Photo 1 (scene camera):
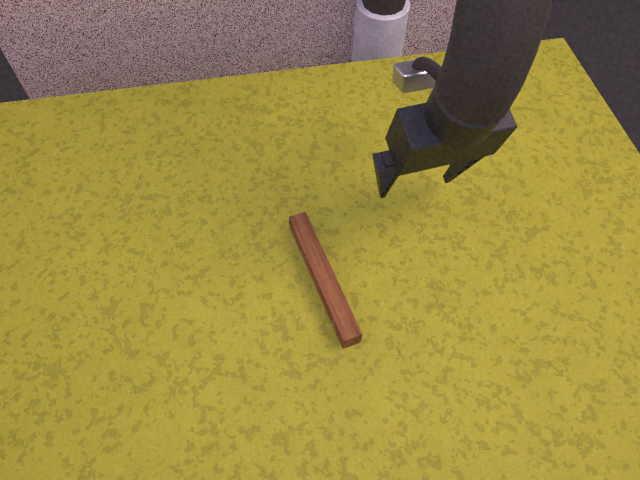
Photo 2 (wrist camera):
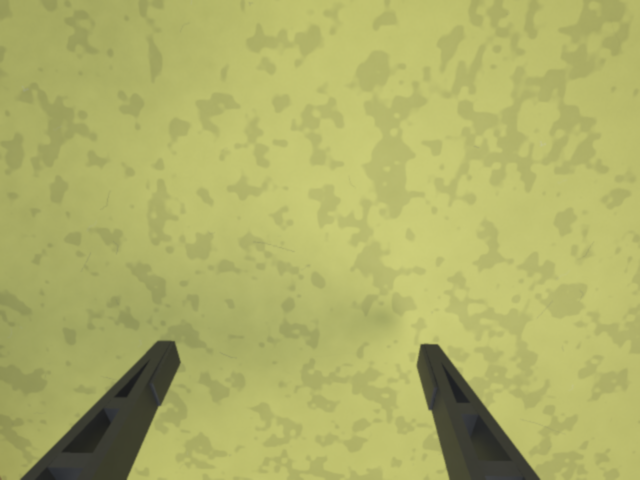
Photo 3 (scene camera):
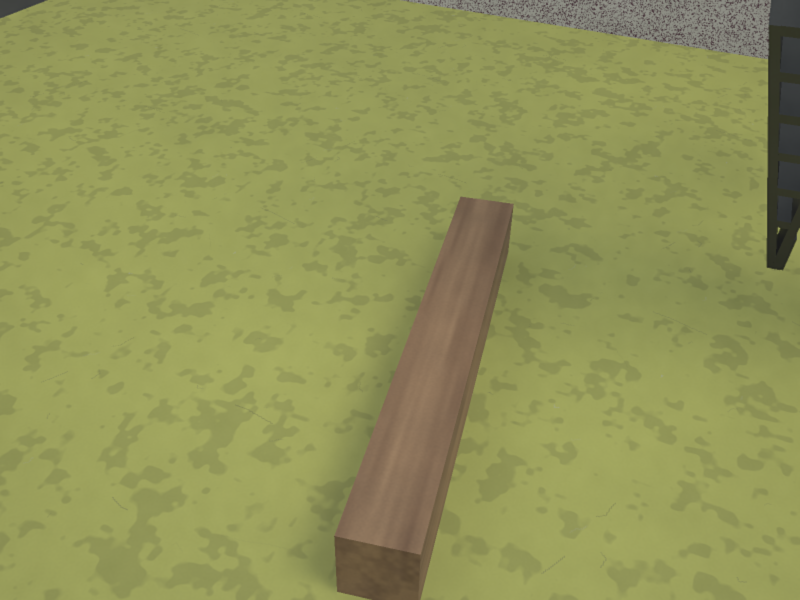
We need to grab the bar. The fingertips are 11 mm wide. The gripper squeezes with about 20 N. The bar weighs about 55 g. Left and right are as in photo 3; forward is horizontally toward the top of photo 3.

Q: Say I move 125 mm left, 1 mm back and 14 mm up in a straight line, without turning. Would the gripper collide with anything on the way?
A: No.
